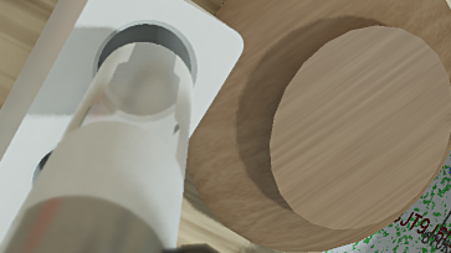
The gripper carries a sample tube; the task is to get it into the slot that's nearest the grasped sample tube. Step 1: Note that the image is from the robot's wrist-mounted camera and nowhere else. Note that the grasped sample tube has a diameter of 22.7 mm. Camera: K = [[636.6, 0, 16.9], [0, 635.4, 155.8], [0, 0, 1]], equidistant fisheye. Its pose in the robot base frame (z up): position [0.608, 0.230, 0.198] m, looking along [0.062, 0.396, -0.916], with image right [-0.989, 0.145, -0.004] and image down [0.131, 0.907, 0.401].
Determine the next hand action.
Tilt the sample tube's back end 16° to the right and 3° toward the top of the picture, pivoting on its tip. Shift the sample tube 2 mm to the right and 1 mm toward the top of the picture. Then push it straight in.

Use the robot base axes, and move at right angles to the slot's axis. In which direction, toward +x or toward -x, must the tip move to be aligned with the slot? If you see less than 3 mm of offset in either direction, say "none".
none

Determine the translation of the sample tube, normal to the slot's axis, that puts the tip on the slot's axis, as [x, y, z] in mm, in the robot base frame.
[-2.3, -0.4, 0.0]

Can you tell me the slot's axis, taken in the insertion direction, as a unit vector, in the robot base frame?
[0.00, 0.00, -1.00]
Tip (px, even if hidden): (144, 88)
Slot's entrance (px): (145, 72)
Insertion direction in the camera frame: [0.00, -0.40, 0.92]
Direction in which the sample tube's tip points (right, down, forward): [0.28, -0.42, 0.86]

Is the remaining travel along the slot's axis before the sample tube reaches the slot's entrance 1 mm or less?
No
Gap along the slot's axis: 11 mm
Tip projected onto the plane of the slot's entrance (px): (136, 74)
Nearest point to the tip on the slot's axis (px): (154, 85)
